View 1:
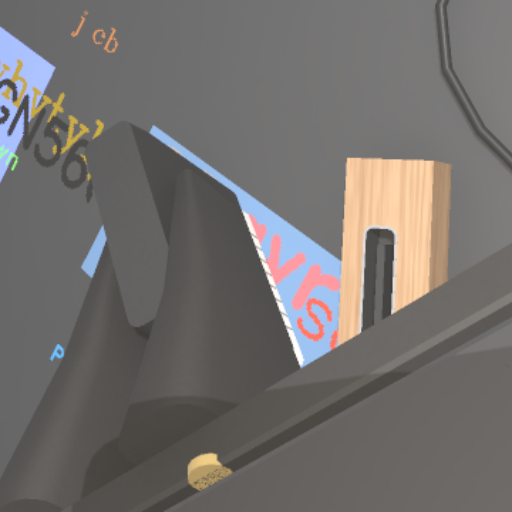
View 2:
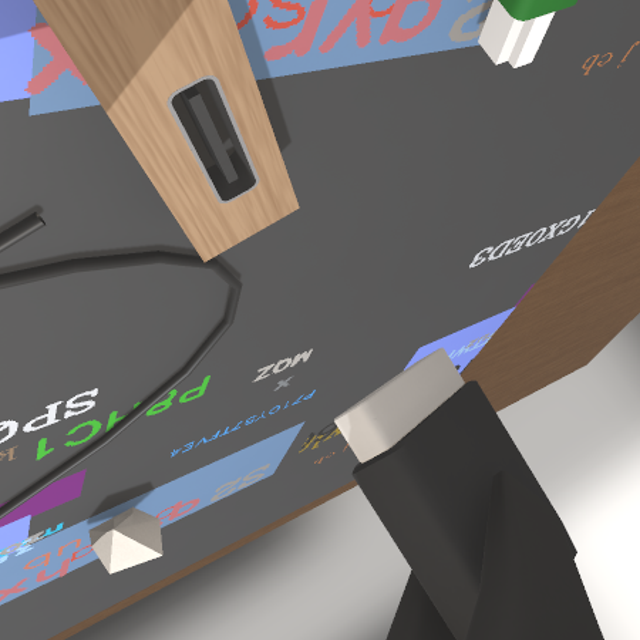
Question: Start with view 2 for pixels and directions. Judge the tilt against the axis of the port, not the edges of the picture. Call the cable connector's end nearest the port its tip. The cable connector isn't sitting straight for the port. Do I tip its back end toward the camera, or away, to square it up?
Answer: Toward
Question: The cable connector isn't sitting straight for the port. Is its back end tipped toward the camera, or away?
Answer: Away
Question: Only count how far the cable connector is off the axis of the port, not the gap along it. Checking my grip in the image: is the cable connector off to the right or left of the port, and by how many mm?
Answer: Right, 2.1 mm
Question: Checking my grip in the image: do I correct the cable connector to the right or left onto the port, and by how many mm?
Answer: Left, 2.1 mm
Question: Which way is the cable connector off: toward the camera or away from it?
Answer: Away from the camera, 4.6 mm.
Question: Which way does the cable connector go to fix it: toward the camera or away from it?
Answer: Toward the camera, 4.6 mm.
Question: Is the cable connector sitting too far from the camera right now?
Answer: Yes
